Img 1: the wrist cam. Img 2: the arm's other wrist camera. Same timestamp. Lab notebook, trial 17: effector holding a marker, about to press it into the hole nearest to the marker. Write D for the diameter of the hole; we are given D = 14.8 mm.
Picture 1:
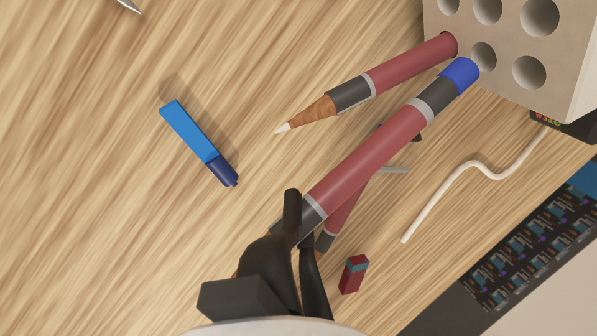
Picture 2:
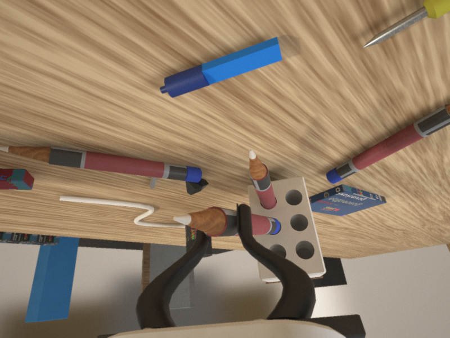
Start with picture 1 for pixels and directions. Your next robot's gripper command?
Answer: Tilt the marker's rear end 13.7° toward the top of the picture, pivoting on its leading end. Shift the marker 1.0 mm toward the top of the picture and 1.8 mm away from the viewer. Then guide it straight in.
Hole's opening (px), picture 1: x=483, y=57
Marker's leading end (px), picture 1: x=467, y=68
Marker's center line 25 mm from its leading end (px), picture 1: x=428, y=103
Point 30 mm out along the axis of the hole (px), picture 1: x=428, y=85
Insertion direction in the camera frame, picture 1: [0.88, -0.46, 0.10]
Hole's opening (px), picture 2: x=272, y=226
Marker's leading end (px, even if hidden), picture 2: x=272, y=226
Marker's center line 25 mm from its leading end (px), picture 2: x=264, y=225
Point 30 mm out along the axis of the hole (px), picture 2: x=269, y=218
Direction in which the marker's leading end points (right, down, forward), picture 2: [0.39, 0.21, 0.90]
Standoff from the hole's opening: 10.7 mm
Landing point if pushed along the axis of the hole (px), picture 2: x=273, y=228
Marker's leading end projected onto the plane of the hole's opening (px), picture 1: x=486, y=57
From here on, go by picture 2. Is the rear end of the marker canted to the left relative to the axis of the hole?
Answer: Yes
